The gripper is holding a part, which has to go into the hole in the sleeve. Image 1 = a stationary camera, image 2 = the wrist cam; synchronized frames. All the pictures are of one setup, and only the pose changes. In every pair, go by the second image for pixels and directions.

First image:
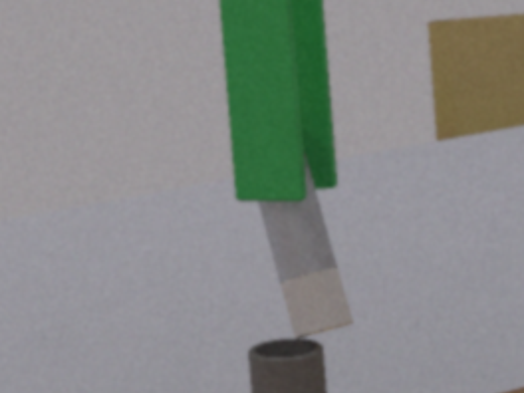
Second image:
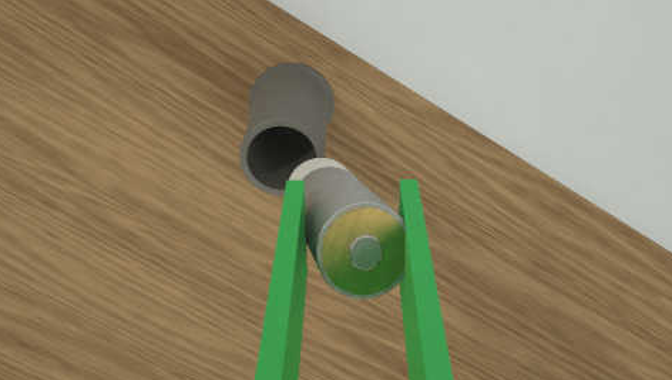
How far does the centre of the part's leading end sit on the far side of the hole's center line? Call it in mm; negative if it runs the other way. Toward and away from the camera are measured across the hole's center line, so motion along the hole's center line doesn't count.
6.9
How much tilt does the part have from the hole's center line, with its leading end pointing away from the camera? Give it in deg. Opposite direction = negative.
19
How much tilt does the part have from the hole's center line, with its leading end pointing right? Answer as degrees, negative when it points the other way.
-7
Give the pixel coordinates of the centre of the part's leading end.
x=320, y=191
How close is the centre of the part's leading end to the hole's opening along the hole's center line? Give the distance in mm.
3.0 mm

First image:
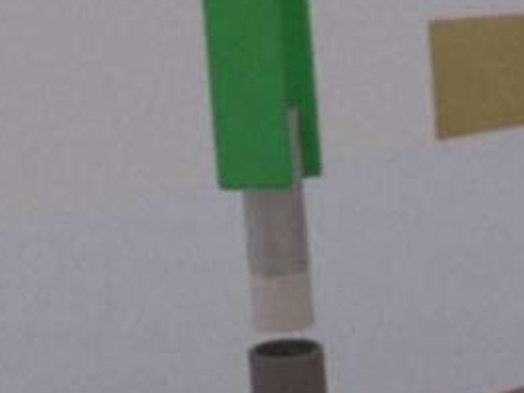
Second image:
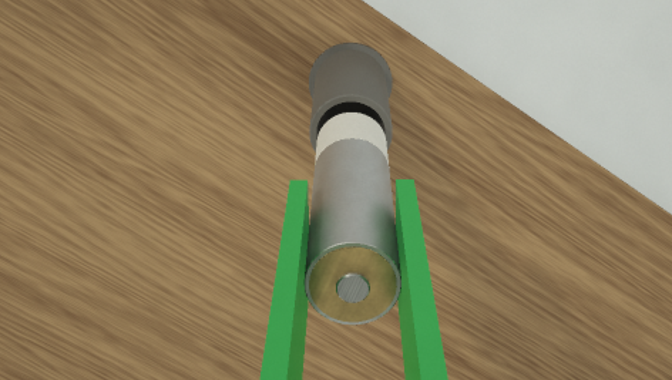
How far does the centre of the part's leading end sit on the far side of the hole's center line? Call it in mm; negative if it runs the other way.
0.0
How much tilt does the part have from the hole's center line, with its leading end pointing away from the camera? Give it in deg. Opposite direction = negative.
0
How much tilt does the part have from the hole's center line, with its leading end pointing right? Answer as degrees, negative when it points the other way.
0
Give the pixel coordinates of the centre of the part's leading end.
x=351, y=144
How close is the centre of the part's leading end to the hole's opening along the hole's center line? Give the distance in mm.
6.7 mm

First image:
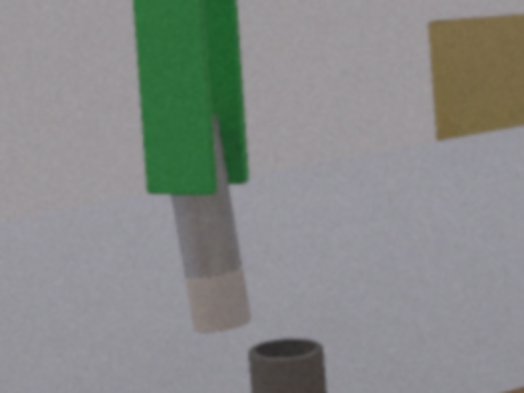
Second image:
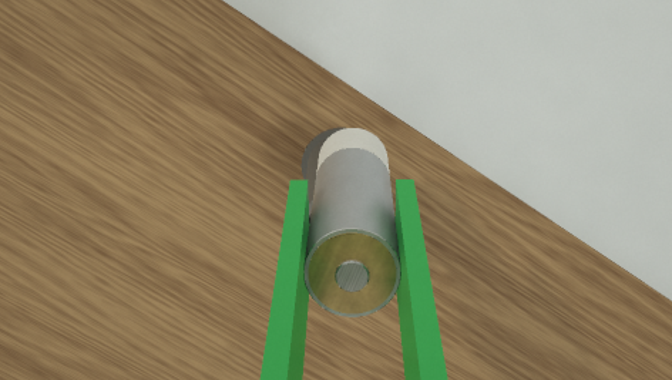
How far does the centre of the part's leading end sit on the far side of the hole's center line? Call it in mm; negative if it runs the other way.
-22.6
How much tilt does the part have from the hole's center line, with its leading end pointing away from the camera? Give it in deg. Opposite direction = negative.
5
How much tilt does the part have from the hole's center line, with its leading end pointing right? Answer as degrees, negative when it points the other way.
1
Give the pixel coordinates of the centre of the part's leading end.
x=353, y=160
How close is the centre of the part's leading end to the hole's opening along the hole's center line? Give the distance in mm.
5.1 mm

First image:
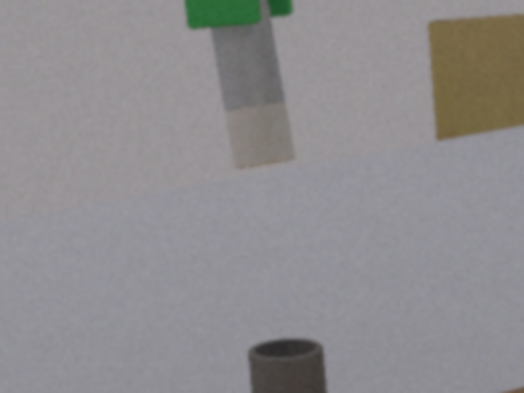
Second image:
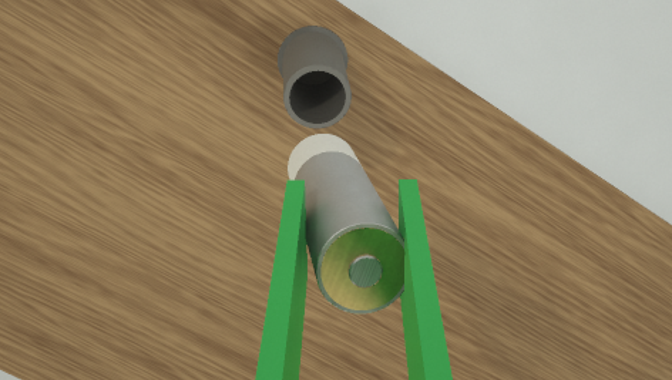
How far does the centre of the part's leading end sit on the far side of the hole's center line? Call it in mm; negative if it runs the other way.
-1.3
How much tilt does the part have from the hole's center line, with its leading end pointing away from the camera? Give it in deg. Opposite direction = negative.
8
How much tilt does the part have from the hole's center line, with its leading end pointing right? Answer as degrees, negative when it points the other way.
-5
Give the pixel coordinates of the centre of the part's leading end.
x=322, y=166
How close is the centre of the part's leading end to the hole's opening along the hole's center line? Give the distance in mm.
55.5 mm
